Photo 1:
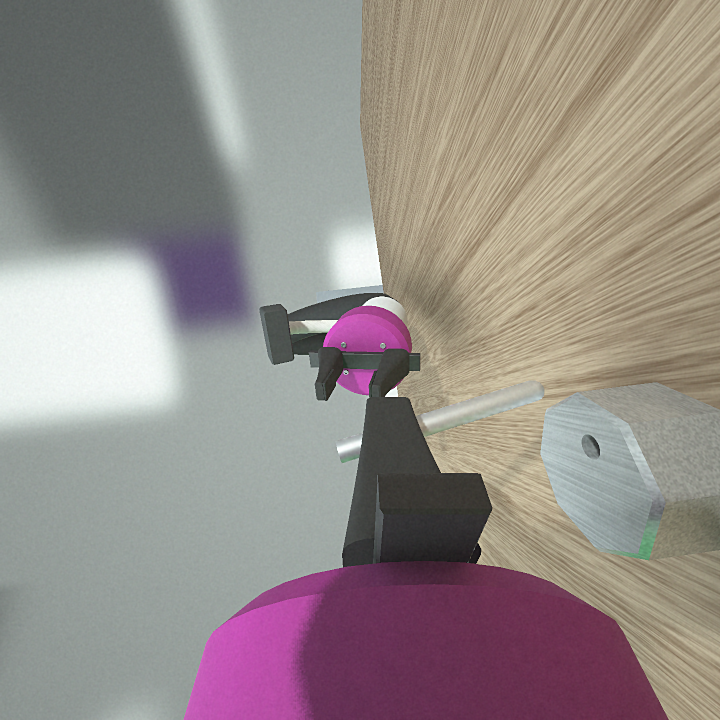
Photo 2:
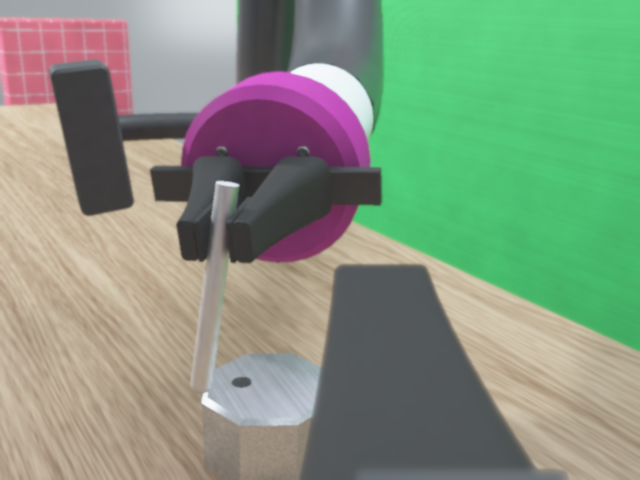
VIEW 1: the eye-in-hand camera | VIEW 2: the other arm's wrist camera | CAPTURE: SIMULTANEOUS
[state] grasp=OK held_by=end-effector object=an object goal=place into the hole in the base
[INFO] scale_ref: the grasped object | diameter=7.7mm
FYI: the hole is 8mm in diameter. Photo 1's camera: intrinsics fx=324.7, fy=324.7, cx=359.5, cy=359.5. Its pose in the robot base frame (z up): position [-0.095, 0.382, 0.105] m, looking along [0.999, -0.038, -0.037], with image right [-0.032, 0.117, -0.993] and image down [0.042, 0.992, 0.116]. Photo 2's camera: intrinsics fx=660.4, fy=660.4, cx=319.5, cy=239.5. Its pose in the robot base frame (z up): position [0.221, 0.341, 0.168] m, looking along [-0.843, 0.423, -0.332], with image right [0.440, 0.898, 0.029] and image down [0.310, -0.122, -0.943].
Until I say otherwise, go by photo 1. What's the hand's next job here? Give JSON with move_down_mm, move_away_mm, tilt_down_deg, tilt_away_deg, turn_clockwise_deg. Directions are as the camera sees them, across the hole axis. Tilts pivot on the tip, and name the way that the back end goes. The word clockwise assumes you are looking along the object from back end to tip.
{"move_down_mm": 21.4, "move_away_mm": -6.7, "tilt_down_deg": -10, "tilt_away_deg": 1, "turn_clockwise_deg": 0}
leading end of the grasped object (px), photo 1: (541, 387)
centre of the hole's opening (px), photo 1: (590, 446)
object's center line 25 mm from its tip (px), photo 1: (477, 408)
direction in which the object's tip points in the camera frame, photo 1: [0.96, -0.28, 0.09]
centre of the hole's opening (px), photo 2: (241, 382)
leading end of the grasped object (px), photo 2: (200, 392)
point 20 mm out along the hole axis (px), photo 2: (241, 335)
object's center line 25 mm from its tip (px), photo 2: (208, 327)
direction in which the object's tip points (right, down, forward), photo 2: [-0.16, 0.96, 0.22]
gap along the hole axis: 6.7 mm
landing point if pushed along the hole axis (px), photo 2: (200, 408)
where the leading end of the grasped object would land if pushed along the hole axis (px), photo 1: (560, 385)
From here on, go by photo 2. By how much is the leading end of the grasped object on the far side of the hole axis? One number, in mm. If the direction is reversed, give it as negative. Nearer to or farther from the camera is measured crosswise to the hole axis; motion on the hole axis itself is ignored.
-16.3
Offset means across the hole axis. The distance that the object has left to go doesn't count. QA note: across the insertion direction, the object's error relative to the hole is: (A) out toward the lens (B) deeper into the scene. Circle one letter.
A
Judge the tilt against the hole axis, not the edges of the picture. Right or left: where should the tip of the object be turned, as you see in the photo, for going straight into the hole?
right
